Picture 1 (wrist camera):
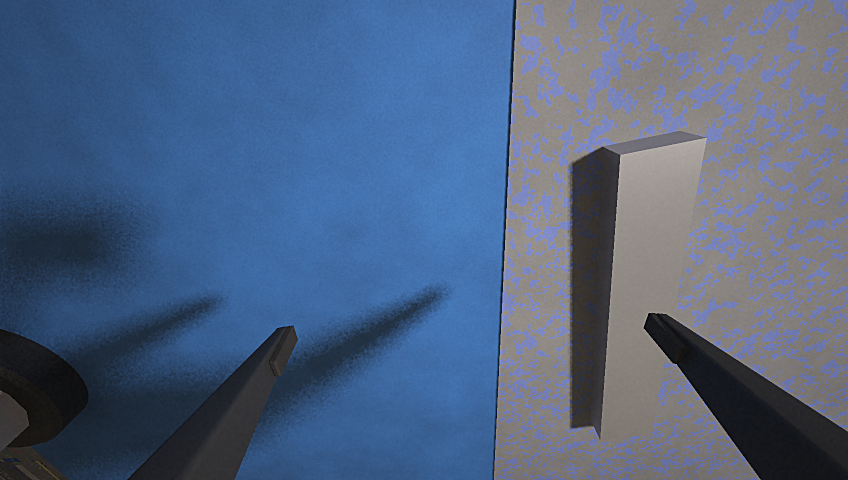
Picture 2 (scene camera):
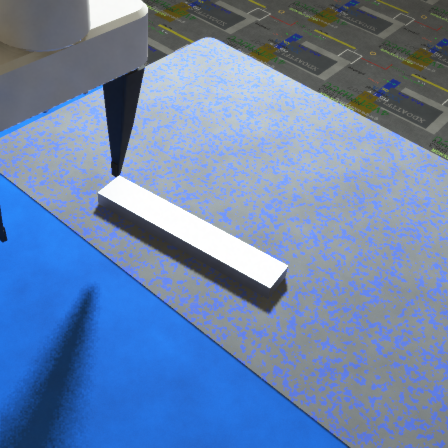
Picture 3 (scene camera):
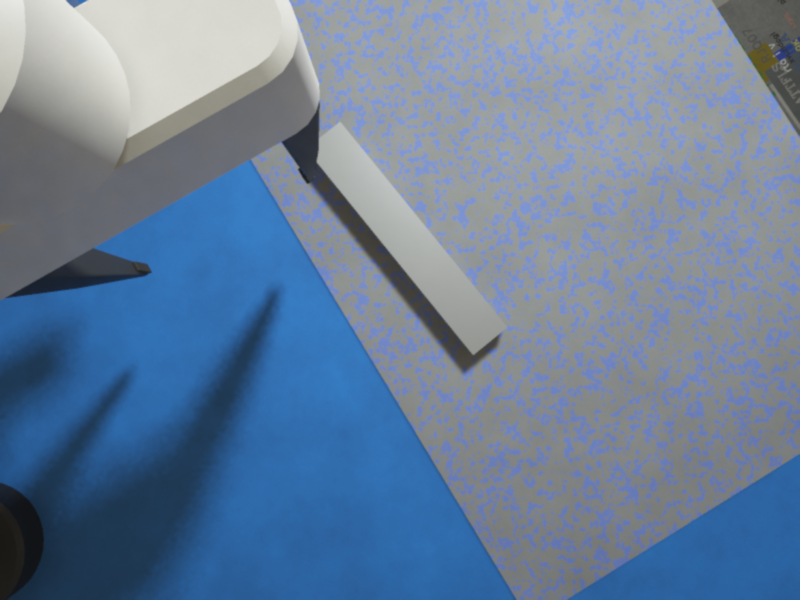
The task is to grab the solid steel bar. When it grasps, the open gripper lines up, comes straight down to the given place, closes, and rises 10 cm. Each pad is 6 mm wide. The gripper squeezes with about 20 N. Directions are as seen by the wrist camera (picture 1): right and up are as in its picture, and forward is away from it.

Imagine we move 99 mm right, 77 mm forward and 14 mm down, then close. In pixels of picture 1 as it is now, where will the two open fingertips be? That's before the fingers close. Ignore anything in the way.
[530, 318] and [731, 311]

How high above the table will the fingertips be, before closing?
5 mm

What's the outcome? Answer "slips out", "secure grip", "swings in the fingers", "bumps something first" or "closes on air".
secure grip

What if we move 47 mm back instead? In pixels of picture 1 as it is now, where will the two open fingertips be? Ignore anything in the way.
[191, 407] and [835, 388]

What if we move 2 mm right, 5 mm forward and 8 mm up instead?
[309, 305] and [642, 292]

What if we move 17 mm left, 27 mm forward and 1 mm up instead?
[281, 310] and [555, 300]

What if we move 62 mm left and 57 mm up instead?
[102, 151] and [445, 134]

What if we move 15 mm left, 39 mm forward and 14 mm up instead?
[297, 274] and [549, 264]
